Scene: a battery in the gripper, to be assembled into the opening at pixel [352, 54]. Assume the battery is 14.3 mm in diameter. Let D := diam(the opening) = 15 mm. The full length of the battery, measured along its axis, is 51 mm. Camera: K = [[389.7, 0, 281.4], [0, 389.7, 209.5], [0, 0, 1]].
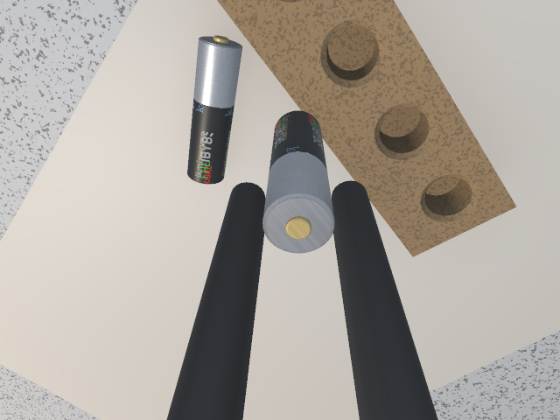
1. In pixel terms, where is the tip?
(297, 133)
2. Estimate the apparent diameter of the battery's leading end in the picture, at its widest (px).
47 px
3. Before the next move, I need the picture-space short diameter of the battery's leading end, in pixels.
44 px
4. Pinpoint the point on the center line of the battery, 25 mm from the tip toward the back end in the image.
(298, 169)
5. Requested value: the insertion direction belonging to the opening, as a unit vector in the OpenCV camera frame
[0.13, -0.50, 0.85]
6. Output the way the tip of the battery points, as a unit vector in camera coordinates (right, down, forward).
[0.03, -0.53, 0.85]
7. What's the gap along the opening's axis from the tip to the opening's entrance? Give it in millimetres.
Hard to tell from nearly end-on: roughly 0 to 14 mm. A look from the side would help.
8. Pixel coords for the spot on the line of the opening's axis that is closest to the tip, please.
(353, 58)
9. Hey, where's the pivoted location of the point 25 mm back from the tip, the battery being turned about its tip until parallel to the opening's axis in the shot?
(288, 166)
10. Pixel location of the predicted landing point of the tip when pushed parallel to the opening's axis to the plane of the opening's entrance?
(299, 127)
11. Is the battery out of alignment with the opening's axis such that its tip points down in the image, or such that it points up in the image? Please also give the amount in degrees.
Up, 2 degrees
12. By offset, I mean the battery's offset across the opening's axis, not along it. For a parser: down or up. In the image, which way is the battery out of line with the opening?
down
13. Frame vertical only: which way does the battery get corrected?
Toward the top
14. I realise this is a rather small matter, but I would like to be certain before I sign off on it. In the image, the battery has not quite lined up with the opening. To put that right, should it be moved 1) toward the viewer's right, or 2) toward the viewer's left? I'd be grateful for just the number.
1
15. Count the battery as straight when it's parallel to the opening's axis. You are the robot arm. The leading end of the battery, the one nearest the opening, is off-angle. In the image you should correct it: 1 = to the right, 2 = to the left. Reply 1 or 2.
1
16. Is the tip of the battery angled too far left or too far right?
Too far left
